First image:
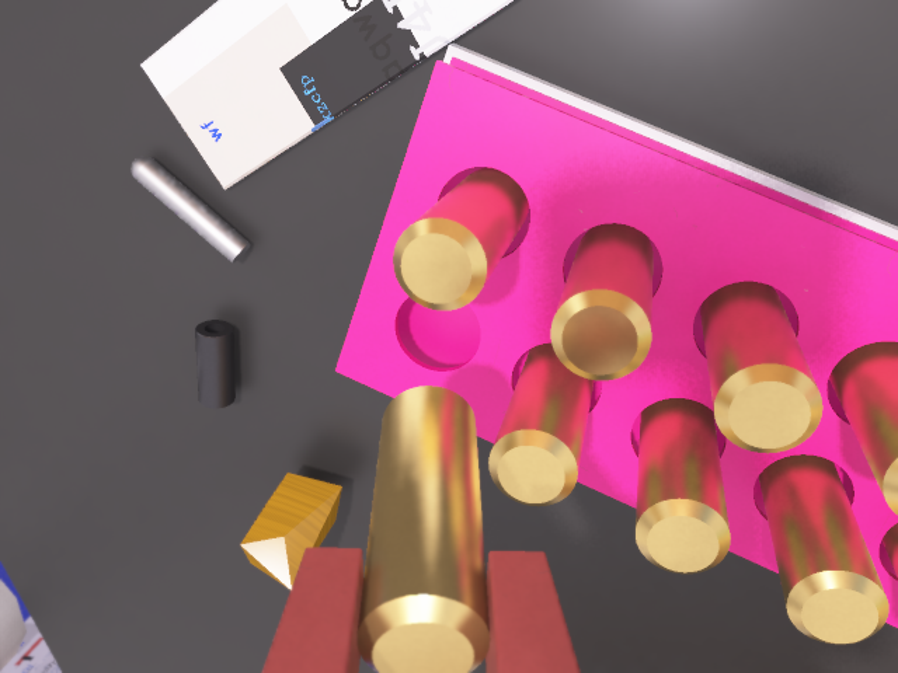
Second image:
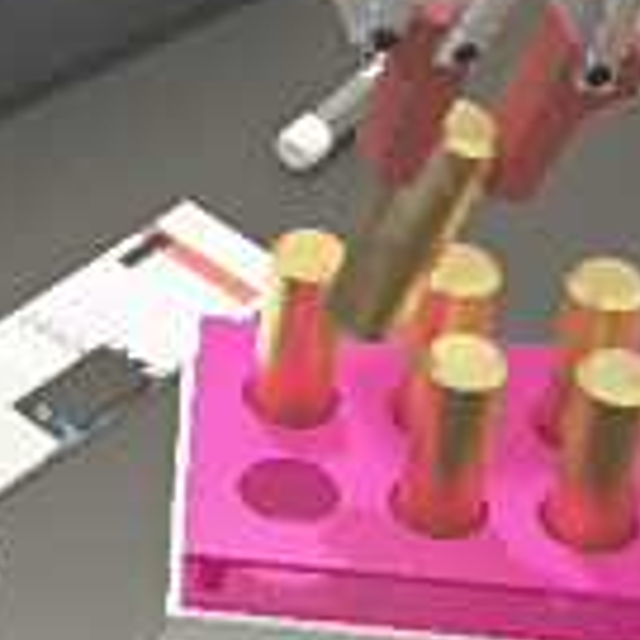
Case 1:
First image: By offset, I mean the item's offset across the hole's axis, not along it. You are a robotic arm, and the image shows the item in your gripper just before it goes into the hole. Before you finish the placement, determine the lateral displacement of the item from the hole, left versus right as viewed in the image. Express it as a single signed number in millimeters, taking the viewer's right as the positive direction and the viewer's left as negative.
+8.9 mm

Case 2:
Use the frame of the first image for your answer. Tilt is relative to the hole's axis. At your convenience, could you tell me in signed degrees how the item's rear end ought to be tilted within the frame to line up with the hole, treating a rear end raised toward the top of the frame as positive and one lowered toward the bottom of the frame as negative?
+5.9°

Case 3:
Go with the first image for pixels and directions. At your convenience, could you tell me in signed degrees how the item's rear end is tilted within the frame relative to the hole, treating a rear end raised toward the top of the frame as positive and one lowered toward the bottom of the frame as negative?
-5.9°

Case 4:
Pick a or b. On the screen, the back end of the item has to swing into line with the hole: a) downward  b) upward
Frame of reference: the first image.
b

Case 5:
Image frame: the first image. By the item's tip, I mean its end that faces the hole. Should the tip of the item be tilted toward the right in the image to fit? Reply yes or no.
yes
